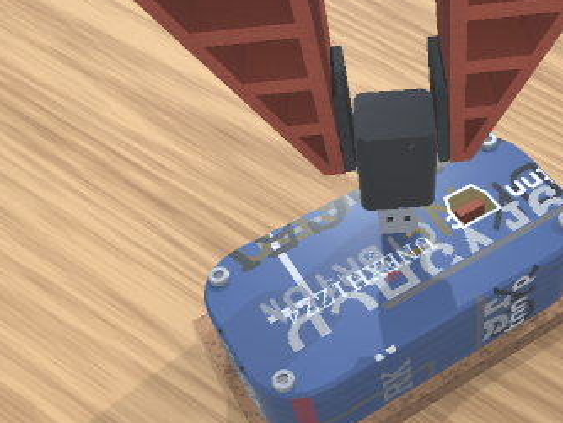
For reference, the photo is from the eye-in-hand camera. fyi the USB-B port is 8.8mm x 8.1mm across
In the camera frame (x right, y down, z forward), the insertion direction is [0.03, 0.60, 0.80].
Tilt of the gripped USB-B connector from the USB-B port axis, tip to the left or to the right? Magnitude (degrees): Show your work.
Tip at (397, 218)
30 mm back along its center line: (394, 130)
If it were straight, that would be at (387, 111)
The difference has a component of 7.4 px to the right
At about 5.62 px/mm, that's 7.4 / 5.62 = 1.3 mm
Its back end leans asin(1.3 / 30) = 2° that way, so its tip points to the left
=> left, 2°
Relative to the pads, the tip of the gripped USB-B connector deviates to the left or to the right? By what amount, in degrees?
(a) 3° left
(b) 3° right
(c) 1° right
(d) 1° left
a
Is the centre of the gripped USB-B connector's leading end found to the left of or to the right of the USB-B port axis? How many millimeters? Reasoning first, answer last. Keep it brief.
Tip at (397, 218), USB-B port at (469, 204)
Gap along the axis ≈ 1.9 mm
Pushed straight in, it lands at (398, 223)
Its miss has a component of 72.6 px to the left
Scale that way ≈ 4.7 px/mm
Offset = 72.6 / 4.7 = 15.4 mm
=> left, 15.4 mm
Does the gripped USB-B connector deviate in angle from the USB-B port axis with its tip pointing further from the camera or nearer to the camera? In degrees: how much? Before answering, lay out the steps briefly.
Tip at (397, 218)
30 mm back along its center line: (394, 130)
If it were straight, that would be at (387, 111)
The difference has a component of 17.2 px nearer to the camera
At about 3.94 px/mm, that's 17.2 / 3.94 = 4.4 mm
Its back end leans asin(4.4 / 30) = 8° that way, so its tip points further from the camera
=> further, 8°
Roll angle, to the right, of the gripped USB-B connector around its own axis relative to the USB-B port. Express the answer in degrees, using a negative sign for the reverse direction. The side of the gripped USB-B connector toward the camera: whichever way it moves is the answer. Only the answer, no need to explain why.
-28
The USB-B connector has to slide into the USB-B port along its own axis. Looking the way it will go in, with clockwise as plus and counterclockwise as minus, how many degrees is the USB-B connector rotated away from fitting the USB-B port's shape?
+28°
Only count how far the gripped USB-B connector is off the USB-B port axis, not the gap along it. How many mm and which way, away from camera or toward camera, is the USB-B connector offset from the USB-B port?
4.6 mm toward the camera.
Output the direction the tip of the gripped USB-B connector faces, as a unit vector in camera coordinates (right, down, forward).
[-0.02, 0.48, 0.88]
